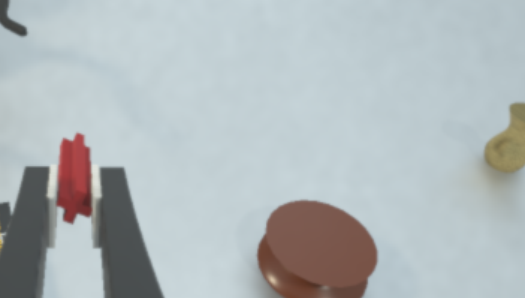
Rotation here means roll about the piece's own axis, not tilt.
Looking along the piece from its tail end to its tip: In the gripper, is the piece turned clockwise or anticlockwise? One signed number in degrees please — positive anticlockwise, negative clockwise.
-21
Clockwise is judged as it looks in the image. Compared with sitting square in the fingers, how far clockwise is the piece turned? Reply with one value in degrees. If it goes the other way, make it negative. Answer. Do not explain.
21
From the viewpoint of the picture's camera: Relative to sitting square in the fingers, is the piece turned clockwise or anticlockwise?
clockwise
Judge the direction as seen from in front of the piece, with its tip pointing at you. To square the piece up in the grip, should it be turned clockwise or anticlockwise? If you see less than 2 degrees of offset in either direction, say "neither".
clockwise
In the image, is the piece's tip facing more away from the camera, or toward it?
away
